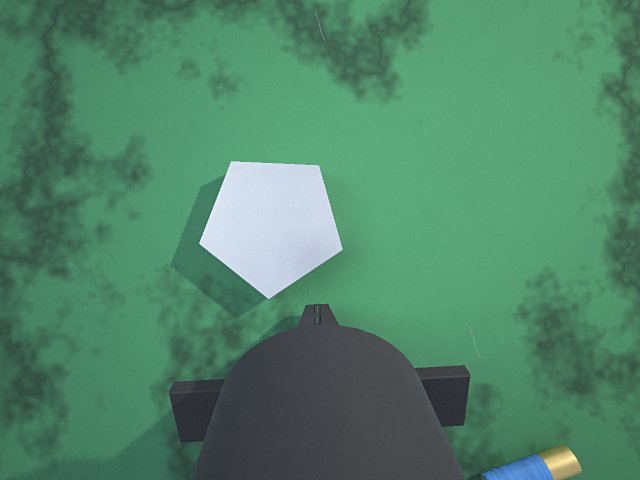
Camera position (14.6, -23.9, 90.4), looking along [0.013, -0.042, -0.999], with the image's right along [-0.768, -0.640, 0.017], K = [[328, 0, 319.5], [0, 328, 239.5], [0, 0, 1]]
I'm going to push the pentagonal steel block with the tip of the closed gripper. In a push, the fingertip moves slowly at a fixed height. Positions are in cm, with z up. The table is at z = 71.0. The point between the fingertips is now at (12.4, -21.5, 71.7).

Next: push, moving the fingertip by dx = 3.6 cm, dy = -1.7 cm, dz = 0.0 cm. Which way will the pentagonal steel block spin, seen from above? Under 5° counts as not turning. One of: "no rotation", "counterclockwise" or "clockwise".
no rotation
